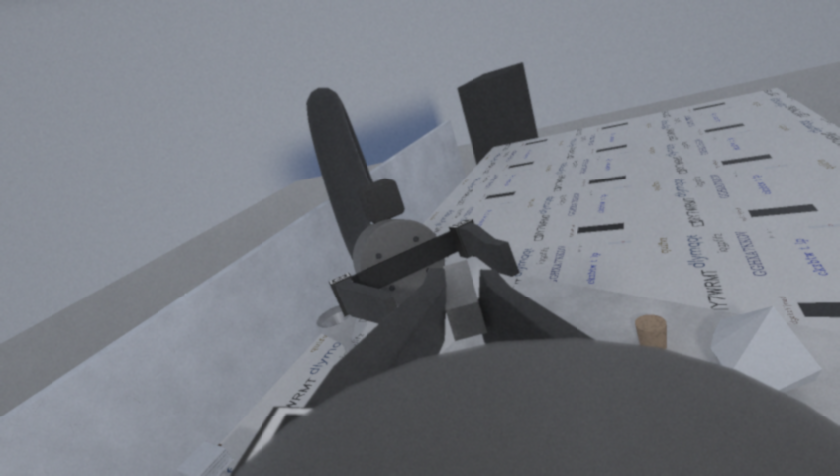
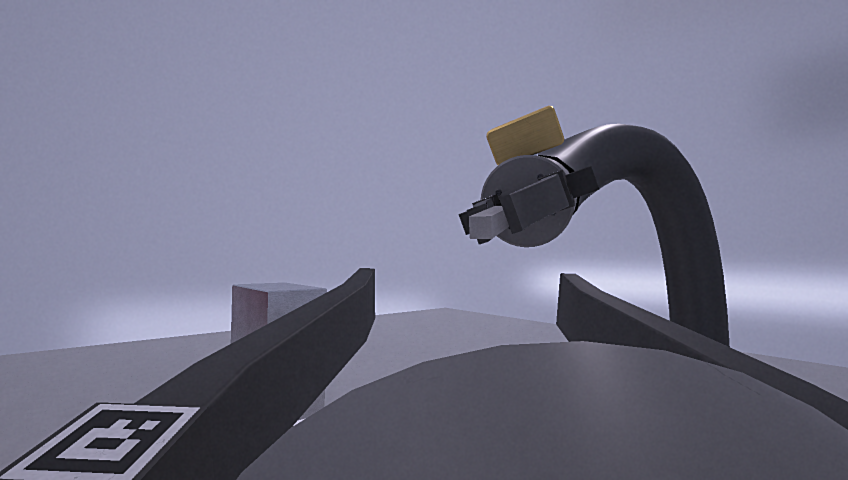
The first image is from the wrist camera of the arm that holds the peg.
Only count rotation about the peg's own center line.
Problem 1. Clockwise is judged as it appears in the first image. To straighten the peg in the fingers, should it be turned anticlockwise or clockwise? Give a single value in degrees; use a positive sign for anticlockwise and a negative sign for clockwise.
-18
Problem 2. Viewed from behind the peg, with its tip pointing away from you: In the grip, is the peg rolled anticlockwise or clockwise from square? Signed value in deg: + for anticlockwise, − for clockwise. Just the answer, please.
18
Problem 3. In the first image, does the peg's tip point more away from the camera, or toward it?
away
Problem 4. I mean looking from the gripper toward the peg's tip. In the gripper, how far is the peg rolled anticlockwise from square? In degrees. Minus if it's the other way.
18
